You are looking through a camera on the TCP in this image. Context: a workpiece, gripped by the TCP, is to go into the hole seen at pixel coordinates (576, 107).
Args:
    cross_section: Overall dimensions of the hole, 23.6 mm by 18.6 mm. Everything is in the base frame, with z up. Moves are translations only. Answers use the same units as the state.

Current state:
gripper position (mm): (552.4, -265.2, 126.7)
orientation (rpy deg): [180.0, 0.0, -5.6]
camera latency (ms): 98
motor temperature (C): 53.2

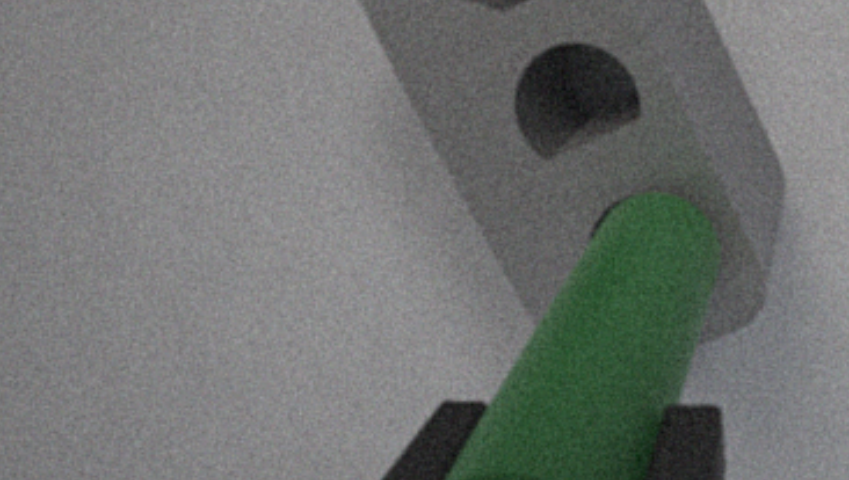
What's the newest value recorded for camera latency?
98 ms
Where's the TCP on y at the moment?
-265.2
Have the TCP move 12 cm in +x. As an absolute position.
(672.4, -265.2, 126.7)
